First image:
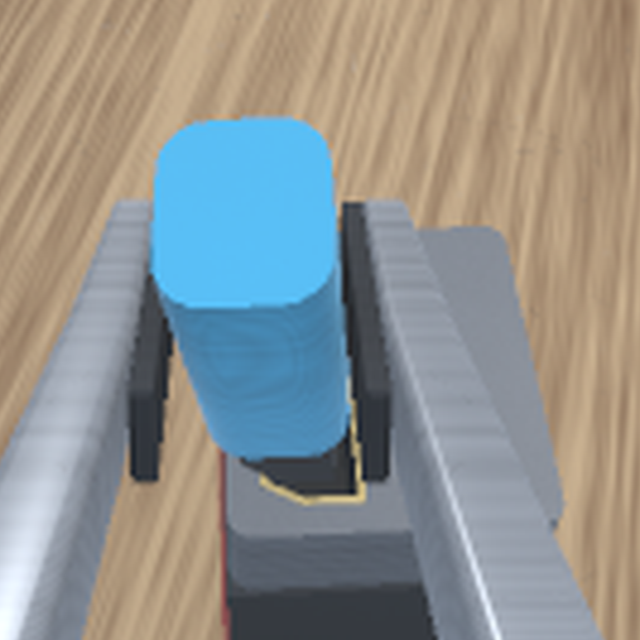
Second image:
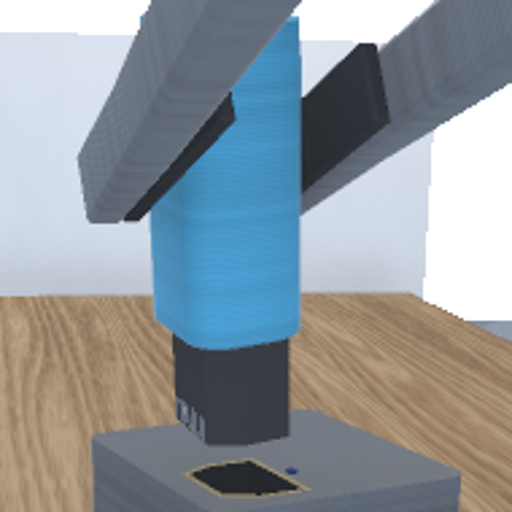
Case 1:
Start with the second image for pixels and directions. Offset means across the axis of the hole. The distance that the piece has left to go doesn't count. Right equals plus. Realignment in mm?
2.0 mm
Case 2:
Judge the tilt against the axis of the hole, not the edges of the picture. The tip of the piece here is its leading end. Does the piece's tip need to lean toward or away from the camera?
It needs to lean toward the camera.
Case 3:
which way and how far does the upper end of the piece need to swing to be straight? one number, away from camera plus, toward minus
+9°
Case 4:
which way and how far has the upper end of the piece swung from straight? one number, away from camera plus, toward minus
-9°
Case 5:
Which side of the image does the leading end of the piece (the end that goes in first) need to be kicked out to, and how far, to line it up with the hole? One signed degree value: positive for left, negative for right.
2°
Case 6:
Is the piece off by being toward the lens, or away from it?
Toward the lens, 3.2 mm.
